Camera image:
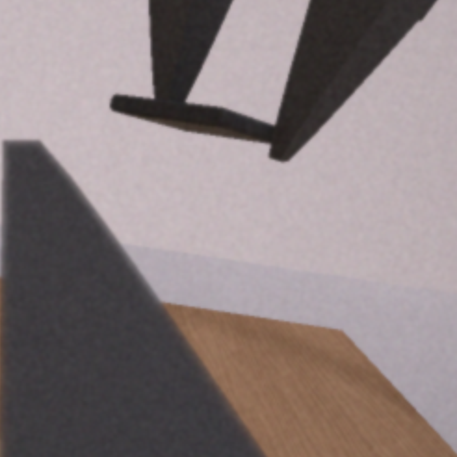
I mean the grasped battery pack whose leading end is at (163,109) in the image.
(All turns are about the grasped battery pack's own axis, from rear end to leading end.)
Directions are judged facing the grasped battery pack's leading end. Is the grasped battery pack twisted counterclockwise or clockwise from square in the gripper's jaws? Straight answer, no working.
counterclockwise
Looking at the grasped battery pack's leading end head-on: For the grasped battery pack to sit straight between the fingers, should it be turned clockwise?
yes
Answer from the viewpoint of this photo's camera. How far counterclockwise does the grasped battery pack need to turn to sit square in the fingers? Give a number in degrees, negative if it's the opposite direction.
-10
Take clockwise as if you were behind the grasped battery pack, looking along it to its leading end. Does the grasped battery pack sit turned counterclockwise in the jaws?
no
